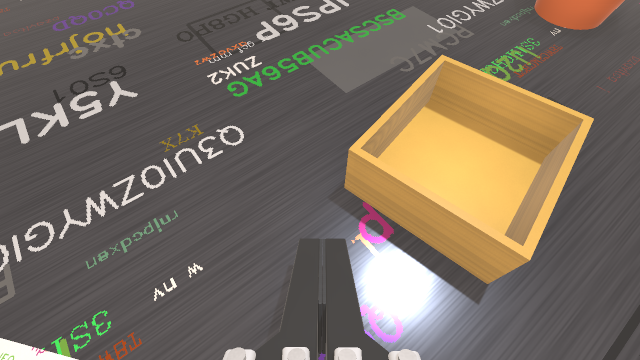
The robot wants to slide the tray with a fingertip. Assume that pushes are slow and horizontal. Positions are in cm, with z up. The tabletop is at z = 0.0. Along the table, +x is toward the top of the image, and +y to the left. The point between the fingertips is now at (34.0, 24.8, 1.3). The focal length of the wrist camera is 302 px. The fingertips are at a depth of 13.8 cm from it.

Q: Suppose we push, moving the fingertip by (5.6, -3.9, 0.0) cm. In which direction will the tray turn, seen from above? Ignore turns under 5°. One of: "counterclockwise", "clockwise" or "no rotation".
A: clockwise
